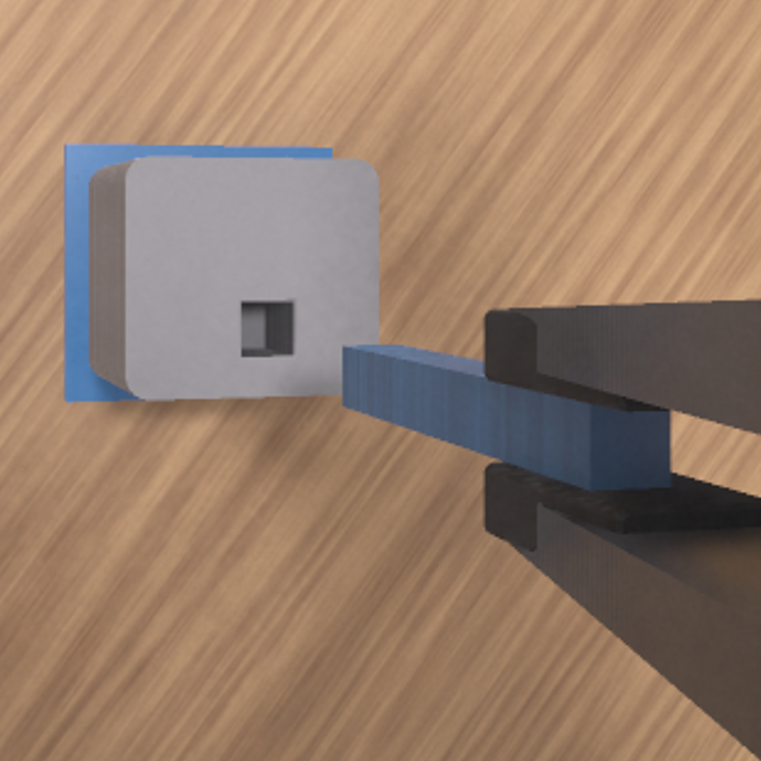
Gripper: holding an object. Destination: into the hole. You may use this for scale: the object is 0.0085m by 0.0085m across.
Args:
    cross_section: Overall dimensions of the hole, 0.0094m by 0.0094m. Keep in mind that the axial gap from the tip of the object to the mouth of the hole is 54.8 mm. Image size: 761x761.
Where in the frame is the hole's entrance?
[268, 329]

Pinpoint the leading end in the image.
[371, 375]

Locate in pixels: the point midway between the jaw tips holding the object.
[554, 419]

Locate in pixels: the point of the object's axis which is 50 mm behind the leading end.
[513, 413]

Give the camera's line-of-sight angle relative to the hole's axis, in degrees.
15°

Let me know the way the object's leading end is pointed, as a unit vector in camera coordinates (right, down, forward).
[-0.27, 0.00, 0.96]

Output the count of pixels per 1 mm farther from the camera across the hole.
5.6

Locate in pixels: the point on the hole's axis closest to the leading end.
[367, 351]

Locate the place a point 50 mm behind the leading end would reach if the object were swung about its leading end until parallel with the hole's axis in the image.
[512, 412]

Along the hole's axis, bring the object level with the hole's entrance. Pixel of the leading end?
[271, 348]

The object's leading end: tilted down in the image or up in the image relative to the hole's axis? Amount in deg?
0°

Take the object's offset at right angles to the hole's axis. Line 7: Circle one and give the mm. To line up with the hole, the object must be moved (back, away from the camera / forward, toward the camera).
Forward, toward the camera, 1.3 mm

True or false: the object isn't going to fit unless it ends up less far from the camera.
True
